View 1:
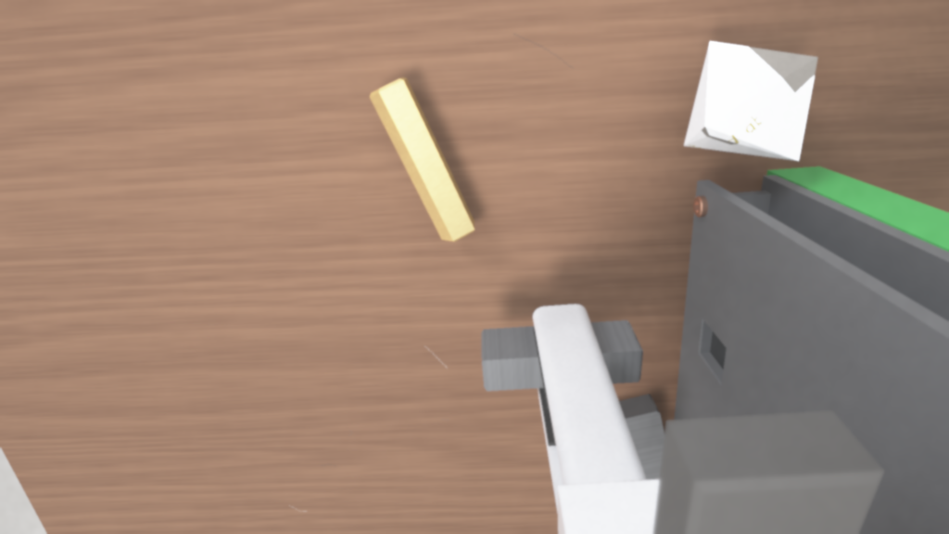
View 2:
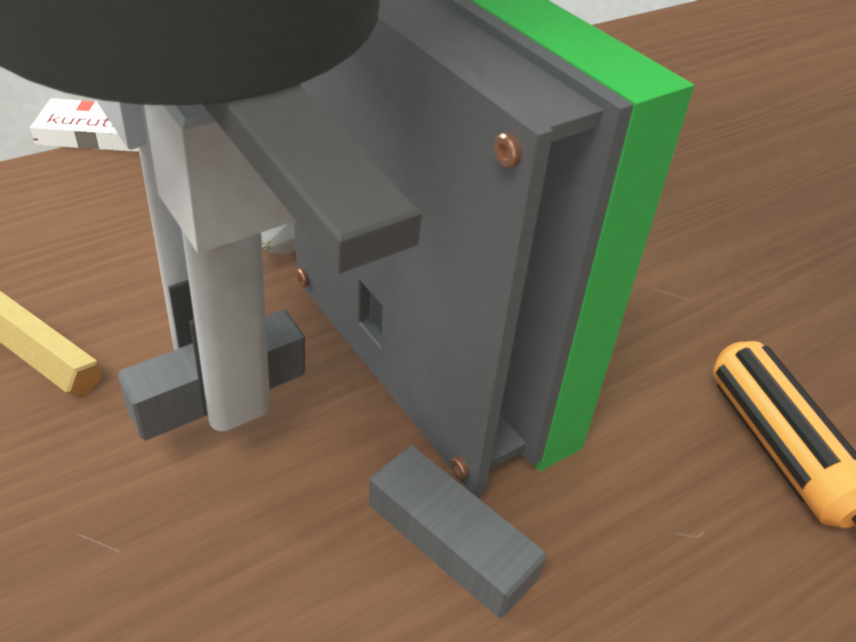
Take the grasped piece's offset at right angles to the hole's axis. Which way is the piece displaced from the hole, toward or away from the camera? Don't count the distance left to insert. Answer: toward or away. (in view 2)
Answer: away
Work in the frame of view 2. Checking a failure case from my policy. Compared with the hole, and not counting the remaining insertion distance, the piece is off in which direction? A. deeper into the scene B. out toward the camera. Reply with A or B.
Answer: A
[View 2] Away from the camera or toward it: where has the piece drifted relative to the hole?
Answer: Away from it
